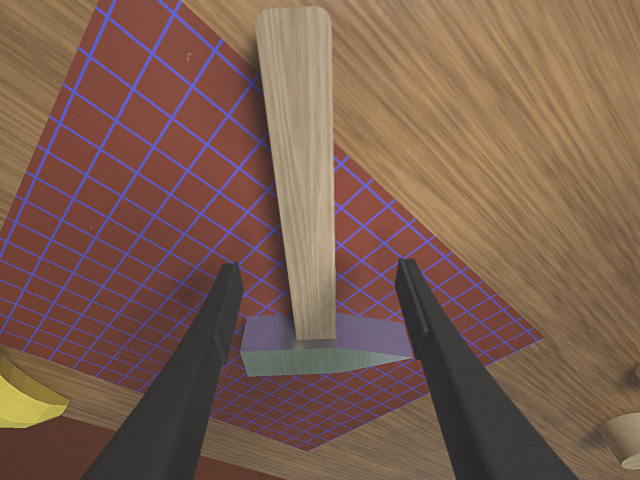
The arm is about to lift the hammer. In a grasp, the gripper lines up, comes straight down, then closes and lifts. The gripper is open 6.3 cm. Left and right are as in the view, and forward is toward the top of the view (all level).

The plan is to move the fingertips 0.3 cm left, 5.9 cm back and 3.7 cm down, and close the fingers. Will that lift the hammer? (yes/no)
yes
